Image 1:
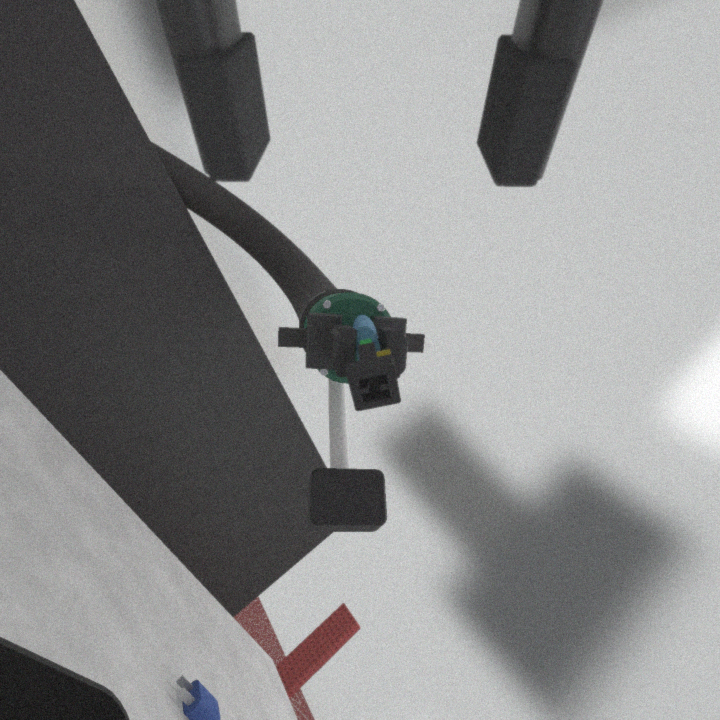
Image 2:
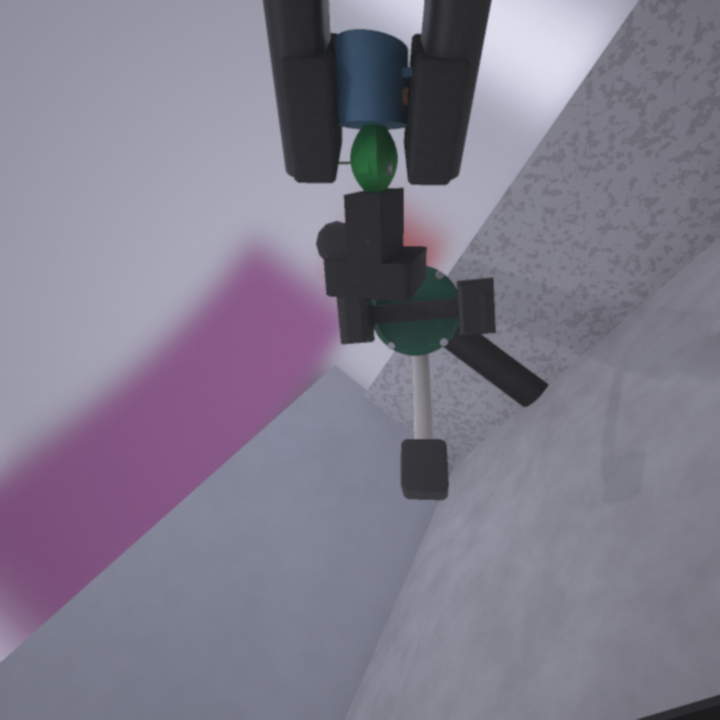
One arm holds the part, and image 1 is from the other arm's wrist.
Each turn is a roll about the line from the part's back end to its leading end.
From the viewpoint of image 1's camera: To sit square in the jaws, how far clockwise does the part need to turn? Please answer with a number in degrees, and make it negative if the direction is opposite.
18
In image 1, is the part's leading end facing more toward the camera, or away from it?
toward
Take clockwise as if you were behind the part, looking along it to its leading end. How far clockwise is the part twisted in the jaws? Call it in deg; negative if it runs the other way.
18
